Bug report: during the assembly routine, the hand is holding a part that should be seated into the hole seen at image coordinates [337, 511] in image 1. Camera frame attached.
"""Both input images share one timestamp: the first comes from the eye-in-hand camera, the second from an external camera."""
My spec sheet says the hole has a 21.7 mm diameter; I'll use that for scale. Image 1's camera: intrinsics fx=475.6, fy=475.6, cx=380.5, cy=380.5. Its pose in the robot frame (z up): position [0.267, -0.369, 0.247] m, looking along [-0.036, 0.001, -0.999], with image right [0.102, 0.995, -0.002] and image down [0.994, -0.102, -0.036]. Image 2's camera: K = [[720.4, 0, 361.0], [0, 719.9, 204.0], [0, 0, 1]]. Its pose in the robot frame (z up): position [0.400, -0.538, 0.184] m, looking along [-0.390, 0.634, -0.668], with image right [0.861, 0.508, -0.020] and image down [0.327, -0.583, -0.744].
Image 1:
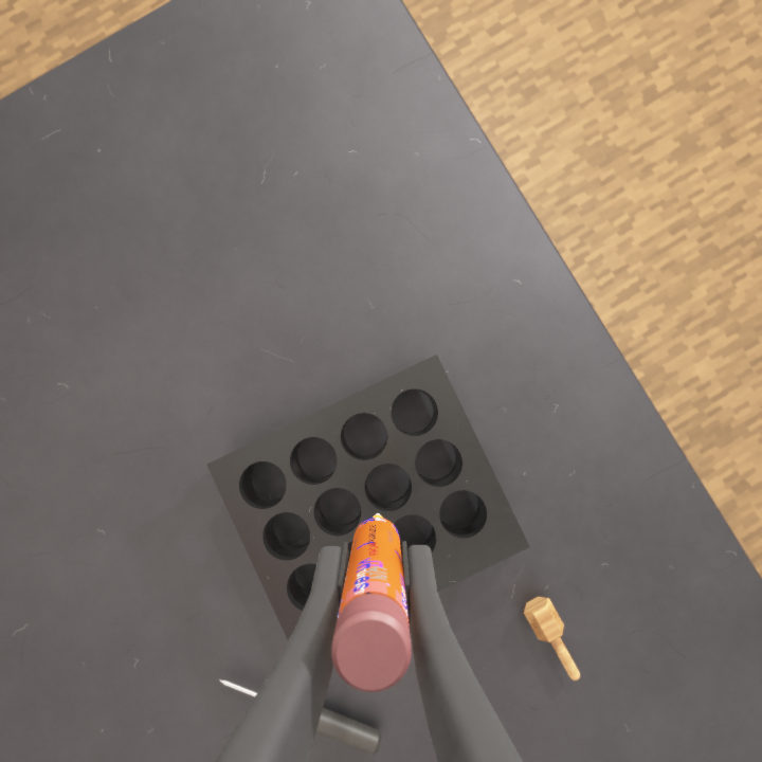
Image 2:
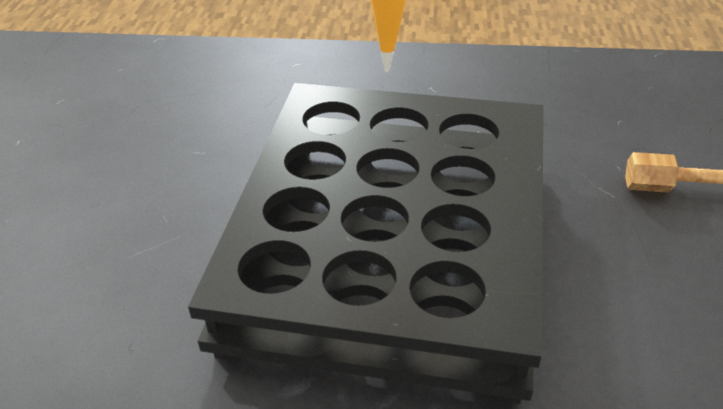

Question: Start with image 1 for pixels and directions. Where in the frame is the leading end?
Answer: x=377, y=515

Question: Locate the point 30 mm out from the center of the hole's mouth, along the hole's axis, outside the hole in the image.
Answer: x=330, y=530

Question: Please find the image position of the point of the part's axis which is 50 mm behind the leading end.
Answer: x=375, y=565

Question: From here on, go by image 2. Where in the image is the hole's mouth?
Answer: x=374, y=217

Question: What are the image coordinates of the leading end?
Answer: x=387, y=70

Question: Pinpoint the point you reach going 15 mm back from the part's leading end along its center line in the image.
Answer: x=387, y=25

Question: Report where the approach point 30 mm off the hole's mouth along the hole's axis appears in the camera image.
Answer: x=373, y=141

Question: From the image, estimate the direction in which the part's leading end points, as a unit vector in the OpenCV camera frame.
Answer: [0.01, 0.74, 0.68]

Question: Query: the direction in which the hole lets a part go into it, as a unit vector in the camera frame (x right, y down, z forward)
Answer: [0.02, 0.74, 0.67]

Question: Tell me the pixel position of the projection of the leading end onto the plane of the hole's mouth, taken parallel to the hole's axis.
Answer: x=386, y=176

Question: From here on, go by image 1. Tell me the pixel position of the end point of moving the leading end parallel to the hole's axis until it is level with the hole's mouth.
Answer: x=378, y=493

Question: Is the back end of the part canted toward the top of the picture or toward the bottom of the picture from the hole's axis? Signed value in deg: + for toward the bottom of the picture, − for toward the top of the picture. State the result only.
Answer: 1

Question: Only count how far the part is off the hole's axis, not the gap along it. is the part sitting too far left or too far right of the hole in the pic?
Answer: too far right

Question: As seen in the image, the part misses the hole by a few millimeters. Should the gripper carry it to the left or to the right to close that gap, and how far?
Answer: To the left, 18.7 mm

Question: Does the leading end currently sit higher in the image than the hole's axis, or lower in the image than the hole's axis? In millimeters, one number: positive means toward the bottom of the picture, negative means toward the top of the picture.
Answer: -8.5
